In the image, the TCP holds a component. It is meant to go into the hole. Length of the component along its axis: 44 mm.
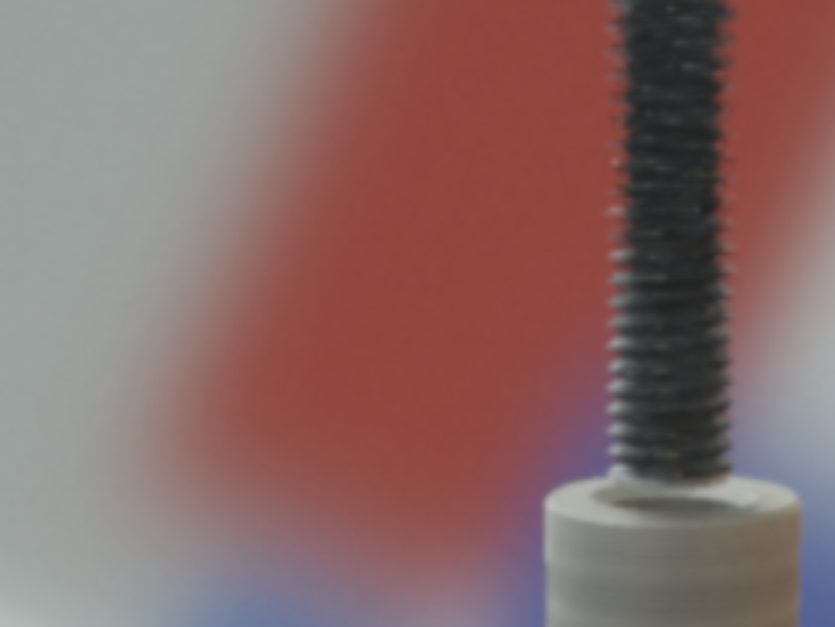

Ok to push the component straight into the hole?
No. Shift the component 3.4 mm farther from the camera. Then slide it straight in.
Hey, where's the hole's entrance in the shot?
(673, 495)
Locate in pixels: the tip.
(671, 478)
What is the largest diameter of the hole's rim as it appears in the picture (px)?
141 px
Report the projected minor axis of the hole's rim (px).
26 px
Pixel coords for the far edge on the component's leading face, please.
(671, 468)
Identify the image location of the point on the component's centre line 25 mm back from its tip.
(673, 48)
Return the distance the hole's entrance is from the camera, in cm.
11.6 cm
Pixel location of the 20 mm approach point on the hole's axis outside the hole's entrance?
(675, 169)
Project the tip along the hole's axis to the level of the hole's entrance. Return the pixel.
(670, 505)
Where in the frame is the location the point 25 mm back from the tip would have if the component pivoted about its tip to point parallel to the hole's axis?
(673, 48)
